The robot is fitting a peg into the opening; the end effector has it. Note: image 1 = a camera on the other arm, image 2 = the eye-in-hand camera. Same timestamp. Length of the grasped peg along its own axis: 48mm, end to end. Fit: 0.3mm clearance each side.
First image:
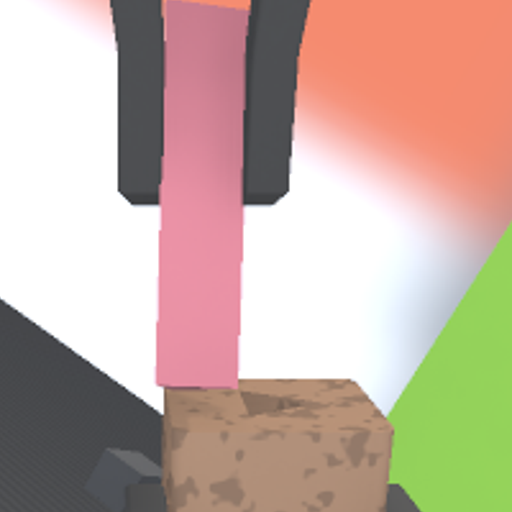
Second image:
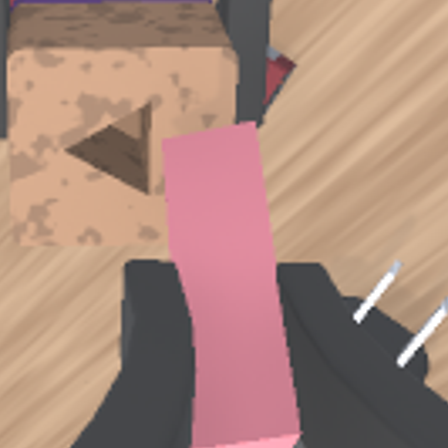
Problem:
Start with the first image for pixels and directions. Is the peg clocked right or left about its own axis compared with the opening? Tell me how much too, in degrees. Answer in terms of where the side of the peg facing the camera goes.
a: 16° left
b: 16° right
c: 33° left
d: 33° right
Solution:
a

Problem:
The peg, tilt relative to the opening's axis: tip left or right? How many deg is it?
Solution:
right, 1°

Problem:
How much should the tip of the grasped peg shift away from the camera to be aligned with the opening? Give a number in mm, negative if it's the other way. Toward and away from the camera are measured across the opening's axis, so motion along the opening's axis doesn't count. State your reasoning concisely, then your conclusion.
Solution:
The first image: tip at (188, 388), opening at (270, 402)
The second image: tip at (213, 150), opening at (121, 149)
Let g be the gap along the axis, d the offset away from the first image's camera, and s the offset to the right in the first image
s ≈ -10.9 mm
In the first image it looks 1.5 mm out along the axis: 0.96 g + 0.27 d + 0.01 s = 1.5
In the second image it looks 1.8 mm out along the axis: 0.35 g + 0.9 d - 0.25 s = 1.8
Solving: g = 2.2 mm, d = -1.9 mm
Answer: 1.9

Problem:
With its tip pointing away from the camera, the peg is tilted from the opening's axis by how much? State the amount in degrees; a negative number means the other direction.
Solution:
-19
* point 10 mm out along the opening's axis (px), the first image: (275, 328)
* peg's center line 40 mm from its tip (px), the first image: (198, 77)
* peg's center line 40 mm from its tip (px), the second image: (240, 401)
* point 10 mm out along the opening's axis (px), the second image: (125, 180)
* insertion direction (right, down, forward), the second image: [-0.01, -0.45, 0.89]
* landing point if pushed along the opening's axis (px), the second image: (211, 144)
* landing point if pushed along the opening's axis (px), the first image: (188, 404)
